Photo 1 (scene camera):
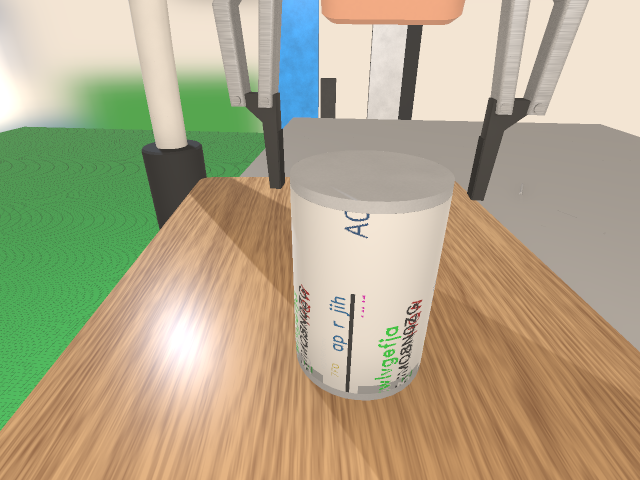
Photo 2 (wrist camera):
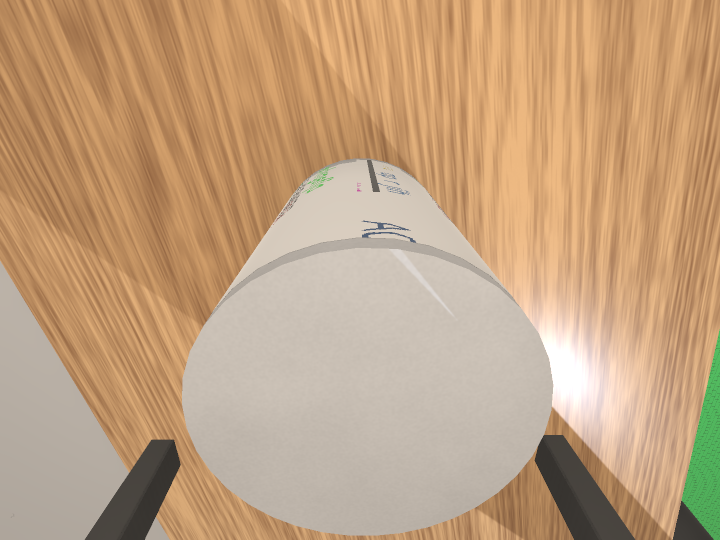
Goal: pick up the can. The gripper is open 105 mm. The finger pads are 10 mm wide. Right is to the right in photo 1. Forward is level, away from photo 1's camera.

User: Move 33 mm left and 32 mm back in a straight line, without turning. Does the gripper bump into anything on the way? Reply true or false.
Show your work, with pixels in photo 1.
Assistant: Path of the gripper's tip: (372, 191) to (313, 214)
Height above the table: 87 mm to 87 mm
After 31 mm, a finger hits the can at (450, 171).
Answer: true
